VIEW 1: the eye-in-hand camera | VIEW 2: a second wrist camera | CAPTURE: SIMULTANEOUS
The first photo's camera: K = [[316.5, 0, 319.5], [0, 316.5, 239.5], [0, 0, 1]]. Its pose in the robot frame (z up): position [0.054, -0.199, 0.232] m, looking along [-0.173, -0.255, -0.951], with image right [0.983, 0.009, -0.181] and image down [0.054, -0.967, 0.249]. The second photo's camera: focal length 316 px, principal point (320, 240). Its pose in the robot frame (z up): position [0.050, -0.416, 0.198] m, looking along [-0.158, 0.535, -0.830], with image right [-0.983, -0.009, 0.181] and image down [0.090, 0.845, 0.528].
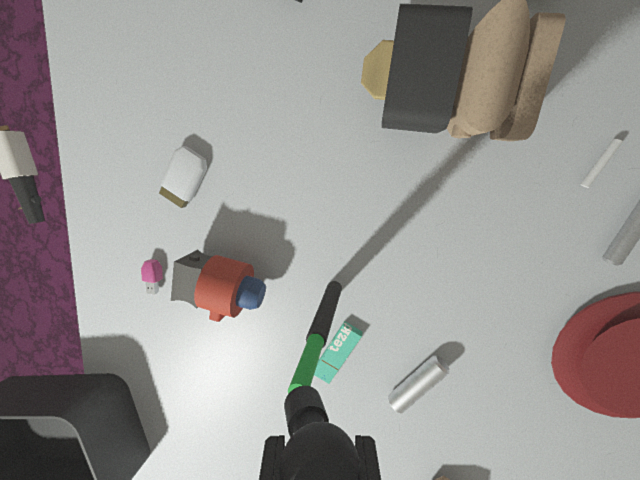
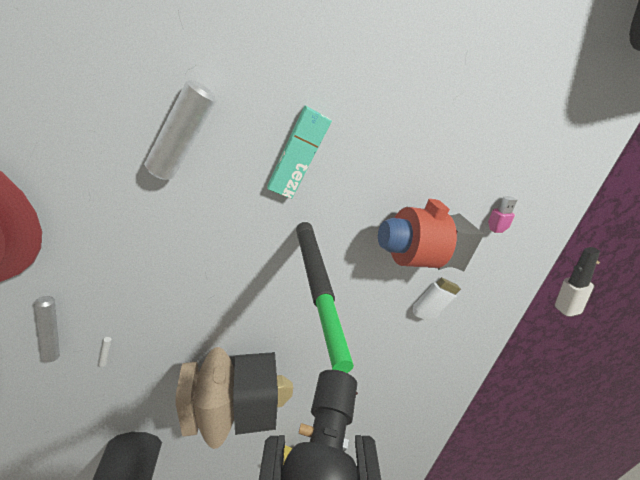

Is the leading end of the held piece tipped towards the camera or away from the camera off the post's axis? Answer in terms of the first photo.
Away

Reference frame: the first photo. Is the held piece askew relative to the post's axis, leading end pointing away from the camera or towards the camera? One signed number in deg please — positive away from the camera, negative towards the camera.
+15
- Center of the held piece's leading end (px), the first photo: (302, 402)
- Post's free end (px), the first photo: (297, 392)
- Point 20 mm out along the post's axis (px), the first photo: (284, 430)
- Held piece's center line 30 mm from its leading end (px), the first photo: (317, 457)
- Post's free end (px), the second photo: (343, 367)
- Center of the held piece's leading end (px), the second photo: (338, 379)
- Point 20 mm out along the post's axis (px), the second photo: (356, 414)
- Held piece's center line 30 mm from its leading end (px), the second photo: (322, 465)
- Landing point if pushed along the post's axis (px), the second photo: (335, 368)
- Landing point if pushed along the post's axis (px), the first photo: (305, 394)

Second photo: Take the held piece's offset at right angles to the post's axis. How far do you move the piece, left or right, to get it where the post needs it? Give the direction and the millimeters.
3.3 mm right

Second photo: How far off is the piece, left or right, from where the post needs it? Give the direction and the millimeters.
3.3 mm left
